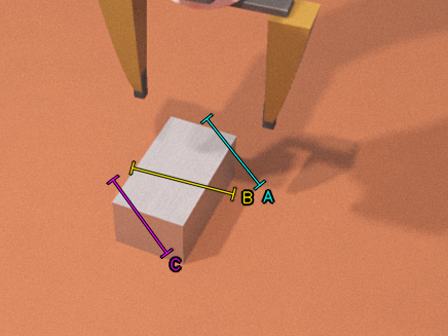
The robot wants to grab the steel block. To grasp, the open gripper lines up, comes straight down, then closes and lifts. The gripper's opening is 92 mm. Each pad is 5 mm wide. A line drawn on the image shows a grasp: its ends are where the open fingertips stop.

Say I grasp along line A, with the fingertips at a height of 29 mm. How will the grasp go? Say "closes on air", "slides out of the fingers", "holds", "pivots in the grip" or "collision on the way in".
slides out of the fingers
